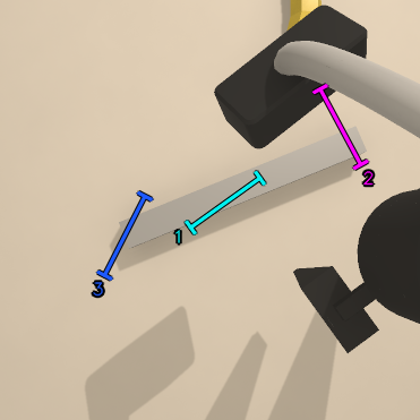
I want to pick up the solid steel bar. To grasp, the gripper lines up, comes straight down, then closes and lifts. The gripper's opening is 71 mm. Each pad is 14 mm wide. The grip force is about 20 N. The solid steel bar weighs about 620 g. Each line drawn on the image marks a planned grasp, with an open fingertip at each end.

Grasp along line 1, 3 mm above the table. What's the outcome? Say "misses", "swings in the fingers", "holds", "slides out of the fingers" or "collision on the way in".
collision on the way in
